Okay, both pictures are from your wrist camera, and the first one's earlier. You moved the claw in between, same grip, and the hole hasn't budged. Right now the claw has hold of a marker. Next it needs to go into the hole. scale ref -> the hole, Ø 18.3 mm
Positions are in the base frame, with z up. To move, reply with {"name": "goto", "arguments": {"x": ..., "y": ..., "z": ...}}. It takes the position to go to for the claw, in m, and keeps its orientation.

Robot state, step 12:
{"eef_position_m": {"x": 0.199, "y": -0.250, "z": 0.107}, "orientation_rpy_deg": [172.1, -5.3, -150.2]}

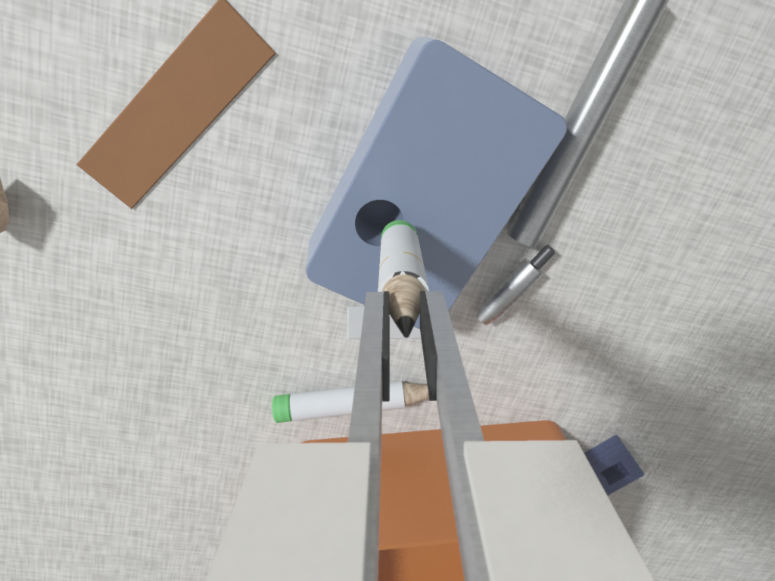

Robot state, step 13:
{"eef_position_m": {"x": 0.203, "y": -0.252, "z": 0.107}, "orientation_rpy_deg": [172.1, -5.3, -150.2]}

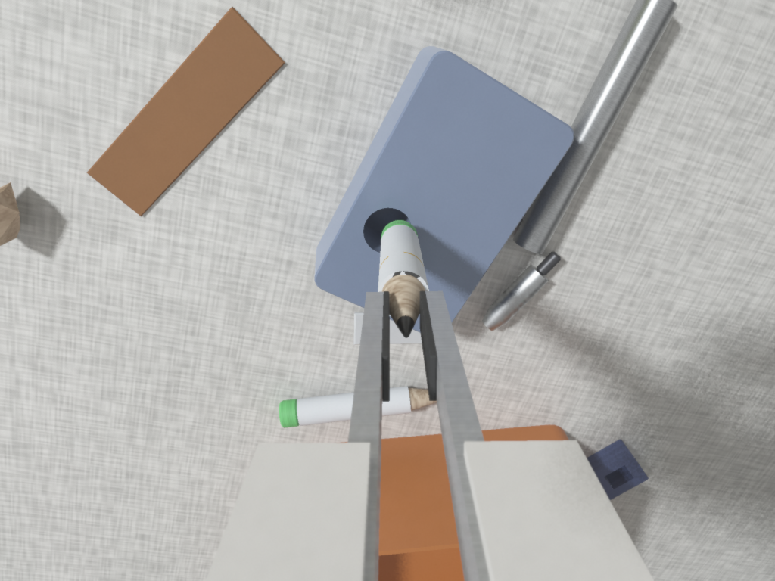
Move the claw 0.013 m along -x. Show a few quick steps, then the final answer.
Now at {"x": 0.203, "y": -0.252, "z": 0.107}
Move by {"x": -0.013, "y": 0.000, "z": 0.000}
x: 0.203 - 0.013 = 0.190
y: -0.252 + 0.000 = -0.252
z: 0.107 + 0.000 = 0.107
So: {"name": "goto", "arguments": {"x": 0.190, "y": -0.252, "z": 0.107}}
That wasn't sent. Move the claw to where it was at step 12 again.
{"name": "goto", "arguments": {"x": 0.199, "y": -0.250, "z": 0.107}}
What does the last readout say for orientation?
[172.1, -5.3, -150.2]
